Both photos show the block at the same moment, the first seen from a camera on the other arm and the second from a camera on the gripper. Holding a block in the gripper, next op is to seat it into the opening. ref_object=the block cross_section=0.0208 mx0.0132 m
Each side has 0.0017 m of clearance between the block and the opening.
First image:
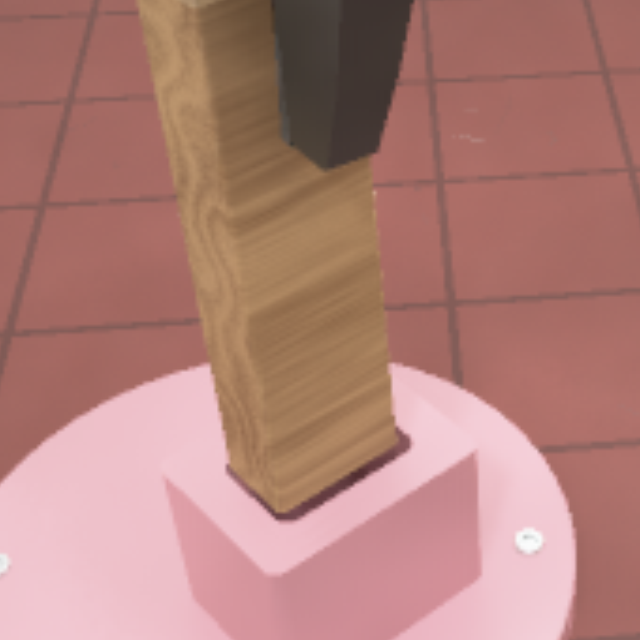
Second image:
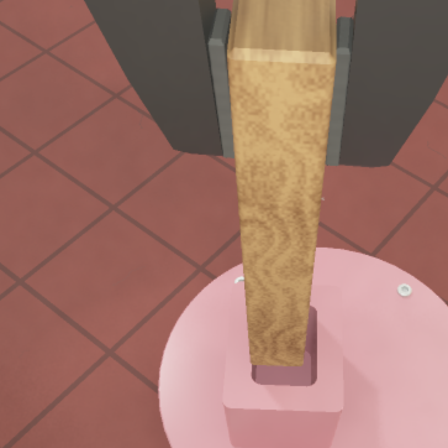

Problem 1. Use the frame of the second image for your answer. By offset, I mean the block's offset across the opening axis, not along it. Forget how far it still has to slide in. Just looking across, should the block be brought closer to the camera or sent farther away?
closer
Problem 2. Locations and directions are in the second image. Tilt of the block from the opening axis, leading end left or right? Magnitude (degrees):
Right, 0.3 degrees
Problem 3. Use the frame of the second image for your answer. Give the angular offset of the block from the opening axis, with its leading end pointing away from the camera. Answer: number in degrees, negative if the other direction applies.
0.0
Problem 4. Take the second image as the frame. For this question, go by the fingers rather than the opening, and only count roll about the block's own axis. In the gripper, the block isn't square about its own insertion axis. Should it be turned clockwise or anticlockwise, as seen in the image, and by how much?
clockwise, 3.7°
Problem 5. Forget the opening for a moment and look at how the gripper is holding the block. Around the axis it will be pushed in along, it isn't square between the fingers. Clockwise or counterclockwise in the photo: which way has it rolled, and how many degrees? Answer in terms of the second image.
counterclockwise, 3.7 degrees
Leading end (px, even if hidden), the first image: (314, 457)
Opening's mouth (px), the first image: (319, 455)
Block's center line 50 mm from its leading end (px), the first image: (273, 175)
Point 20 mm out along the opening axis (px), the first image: (305, 354)
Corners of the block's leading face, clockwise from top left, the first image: (236, 469), (344, 406), (391, 446), (283, 512)
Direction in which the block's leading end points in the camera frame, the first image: [-0.01, 0.76, 0.65]
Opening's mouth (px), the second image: (285, 343)
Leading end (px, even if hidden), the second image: (278, 331)
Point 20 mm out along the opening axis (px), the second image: (287, 299)
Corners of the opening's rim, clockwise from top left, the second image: (255, 302), (317, 305), (317, 386), (250, 384)
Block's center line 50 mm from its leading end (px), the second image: (280, 183)
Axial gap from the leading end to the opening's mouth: 2 mm
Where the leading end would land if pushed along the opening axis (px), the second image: (277, 336)
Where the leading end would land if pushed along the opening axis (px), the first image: (316, 469)
